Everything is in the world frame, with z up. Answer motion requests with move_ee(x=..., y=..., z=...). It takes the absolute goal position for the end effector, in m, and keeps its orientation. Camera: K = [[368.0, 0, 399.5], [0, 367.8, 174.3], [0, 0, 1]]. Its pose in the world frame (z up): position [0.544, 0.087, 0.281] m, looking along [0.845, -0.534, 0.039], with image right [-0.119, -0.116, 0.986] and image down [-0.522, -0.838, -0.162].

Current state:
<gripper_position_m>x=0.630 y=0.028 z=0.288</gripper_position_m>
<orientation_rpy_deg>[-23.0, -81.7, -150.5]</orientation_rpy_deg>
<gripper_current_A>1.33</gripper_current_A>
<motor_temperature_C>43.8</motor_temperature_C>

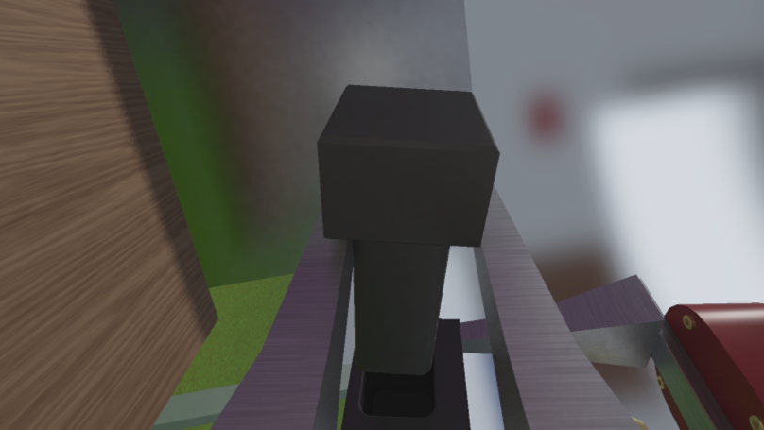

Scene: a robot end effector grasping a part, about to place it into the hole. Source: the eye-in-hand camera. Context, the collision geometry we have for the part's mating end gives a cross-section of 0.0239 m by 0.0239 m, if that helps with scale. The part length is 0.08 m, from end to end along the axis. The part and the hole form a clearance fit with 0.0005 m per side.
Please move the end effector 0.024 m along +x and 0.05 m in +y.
move_ee(x=0.654, y=0.078, z=0.288)
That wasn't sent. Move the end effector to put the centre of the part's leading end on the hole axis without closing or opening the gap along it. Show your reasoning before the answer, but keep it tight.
Now at x=0.630 y=0.028 z=0.288
Move by x=-0.002 y=0.000 z=0.000
x: 0.630 - 0.002 = 0.628
y: 0.028 + 0.000 = 0.028
z: 0.288 + 0.000 = 0.288
So: move_ee(x=0.628, y=0.028, z=0.288)
